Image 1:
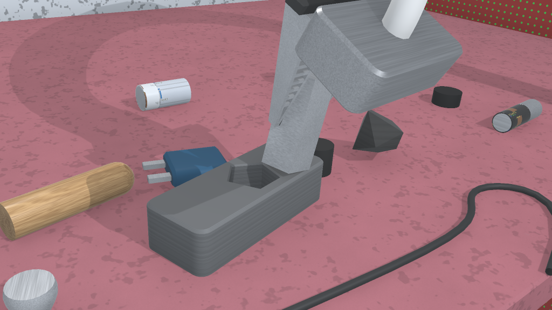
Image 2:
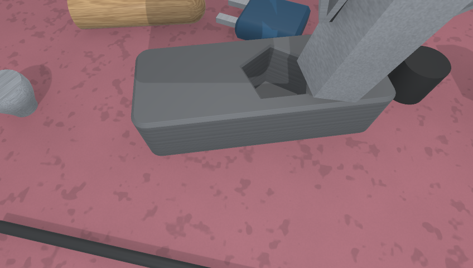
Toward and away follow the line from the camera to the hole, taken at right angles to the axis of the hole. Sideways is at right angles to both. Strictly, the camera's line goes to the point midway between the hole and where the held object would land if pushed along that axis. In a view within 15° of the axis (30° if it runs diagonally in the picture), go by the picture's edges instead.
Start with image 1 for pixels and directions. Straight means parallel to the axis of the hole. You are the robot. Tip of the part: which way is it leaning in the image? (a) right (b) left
b

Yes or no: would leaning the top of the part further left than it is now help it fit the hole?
yes

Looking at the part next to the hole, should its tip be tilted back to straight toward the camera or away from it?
Its tip should be tilted back away from the camera.

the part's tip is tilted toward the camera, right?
yes

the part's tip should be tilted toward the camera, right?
no

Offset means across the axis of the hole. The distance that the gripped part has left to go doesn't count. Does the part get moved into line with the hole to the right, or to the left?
left

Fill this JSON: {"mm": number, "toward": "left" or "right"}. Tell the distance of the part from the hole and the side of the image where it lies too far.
{"mm": 21.1, "toward": "right"}

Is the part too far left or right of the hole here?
right

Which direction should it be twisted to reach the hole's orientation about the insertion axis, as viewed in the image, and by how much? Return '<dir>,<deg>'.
counterclockwise,8

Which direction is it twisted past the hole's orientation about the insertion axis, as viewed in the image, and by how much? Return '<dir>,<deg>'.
clockwise,8

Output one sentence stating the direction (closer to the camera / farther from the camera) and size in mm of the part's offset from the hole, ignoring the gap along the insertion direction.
The part is 14.6 mm farther from the camera.
